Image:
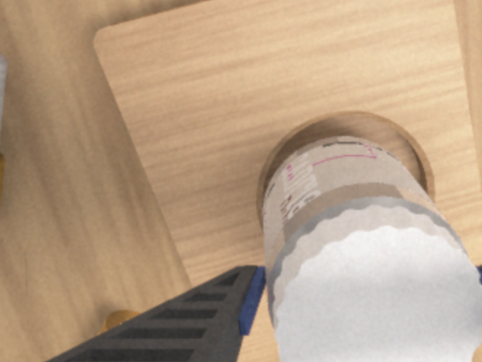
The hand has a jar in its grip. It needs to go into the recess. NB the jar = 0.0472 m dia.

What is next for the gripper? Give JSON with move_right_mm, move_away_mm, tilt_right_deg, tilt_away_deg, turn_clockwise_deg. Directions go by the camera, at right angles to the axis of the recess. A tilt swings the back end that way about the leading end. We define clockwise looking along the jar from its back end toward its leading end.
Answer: {"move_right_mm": 3.0, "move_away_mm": -0.3, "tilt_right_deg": 0, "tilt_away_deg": 0, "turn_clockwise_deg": 0}
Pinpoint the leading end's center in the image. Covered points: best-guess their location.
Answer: (341, 211)
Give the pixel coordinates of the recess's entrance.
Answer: (347, 201)
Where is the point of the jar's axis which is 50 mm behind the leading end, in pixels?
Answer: (368, 285)
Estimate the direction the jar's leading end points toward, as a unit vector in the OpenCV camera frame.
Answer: [-0.16, -0.43, 0.89]
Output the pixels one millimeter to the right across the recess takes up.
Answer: 3.2
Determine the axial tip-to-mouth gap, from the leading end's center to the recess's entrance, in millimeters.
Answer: 5.0 mm
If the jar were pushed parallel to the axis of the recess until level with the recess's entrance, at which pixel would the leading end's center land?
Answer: (338, 205)
